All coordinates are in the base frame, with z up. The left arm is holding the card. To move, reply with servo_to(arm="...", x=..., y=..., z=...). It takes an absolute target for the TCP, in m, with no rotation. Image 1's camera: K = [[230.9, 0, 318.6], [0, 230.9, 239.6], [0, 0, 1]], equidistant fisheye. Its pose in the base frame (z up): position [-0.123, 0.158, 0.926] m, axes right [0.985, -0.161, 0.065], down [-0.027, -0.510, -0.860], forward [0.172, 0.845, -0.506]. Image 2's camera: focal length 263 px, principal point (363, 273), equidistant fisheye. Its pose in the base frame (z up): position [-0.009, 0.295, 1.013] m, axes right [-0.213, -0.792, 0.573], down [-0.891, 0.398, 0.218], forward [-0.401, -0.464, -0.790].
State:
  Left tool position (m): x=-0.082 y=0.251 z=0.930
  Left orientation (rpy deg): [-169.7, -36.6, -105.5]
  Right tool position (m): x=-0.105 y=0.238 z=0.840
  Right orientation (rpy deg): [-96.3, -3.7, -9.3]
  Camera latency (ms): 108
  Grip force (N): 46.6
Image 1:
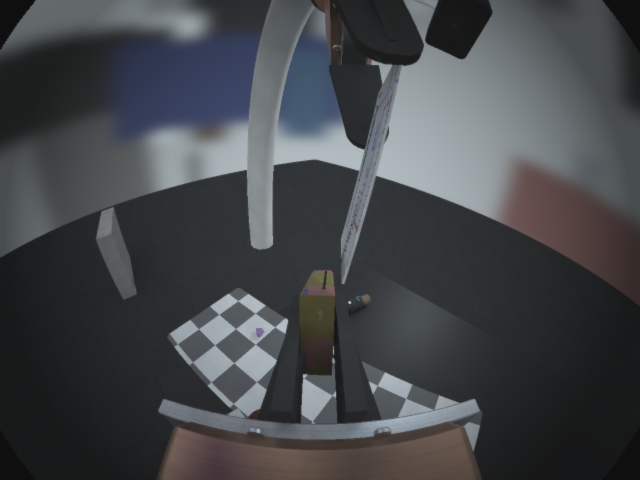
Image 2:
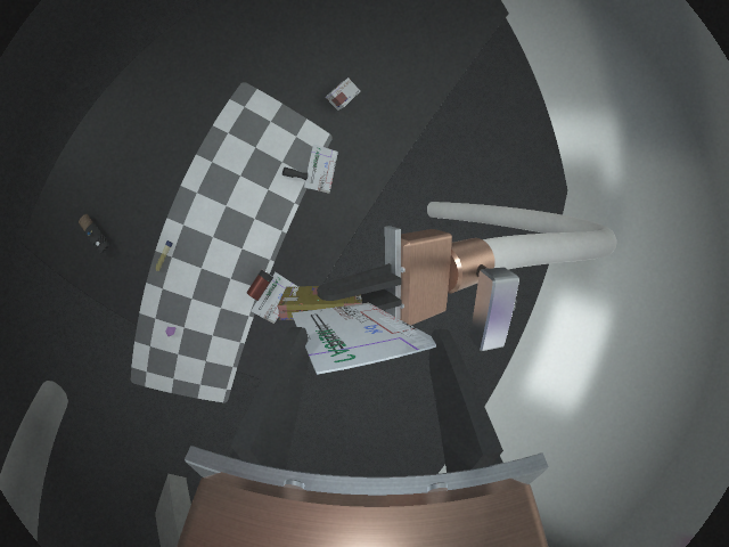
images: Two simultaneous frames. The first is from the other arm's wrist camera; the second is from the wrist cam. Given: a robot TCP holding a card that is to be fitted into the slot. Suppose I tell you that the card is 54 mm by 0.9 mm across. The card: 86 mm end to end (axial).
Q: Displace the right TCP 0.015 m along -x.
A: servo_to(arm="right", x=-0.120, y=0.238, z=0.840)
